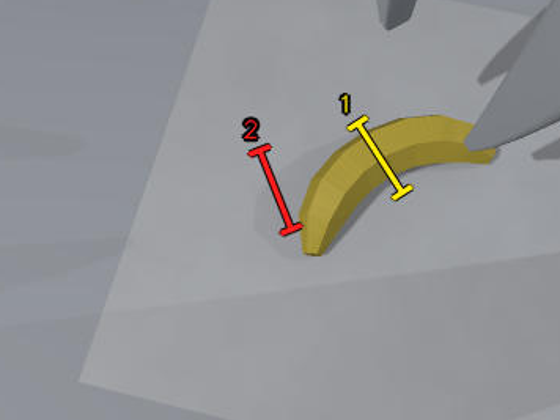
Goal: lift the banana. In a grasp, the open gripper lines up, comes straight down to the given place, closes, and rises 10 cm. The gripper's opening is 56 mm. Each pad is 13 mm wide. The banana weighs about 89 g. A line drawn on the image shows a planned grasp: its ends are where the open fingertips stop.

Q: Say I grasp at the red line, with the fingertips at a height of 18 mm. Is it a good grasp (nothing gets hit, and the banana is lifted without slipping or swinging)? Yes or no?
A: No
